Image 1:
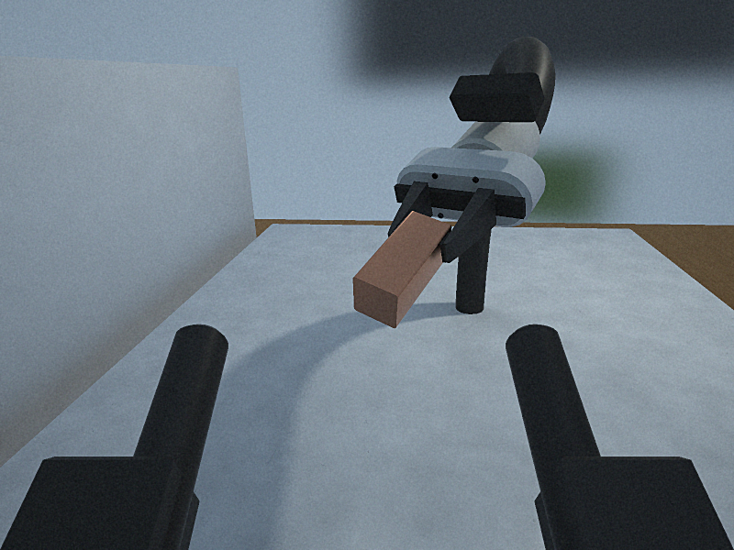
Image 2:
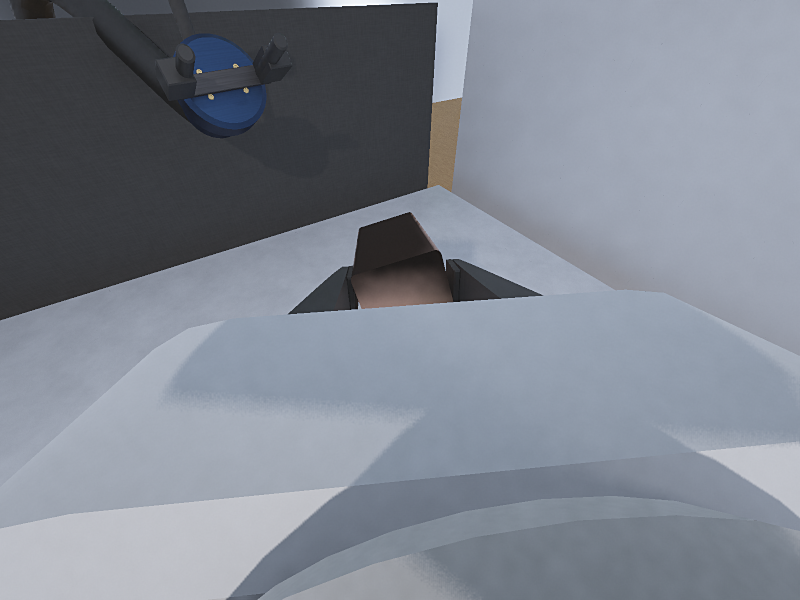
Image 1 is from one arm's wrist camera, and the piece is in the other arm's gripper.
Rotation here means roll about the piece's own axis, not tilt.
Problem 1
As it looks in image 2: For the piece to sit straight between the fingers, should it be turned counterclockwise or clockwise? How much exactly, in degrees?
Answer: Clockwise, 14°
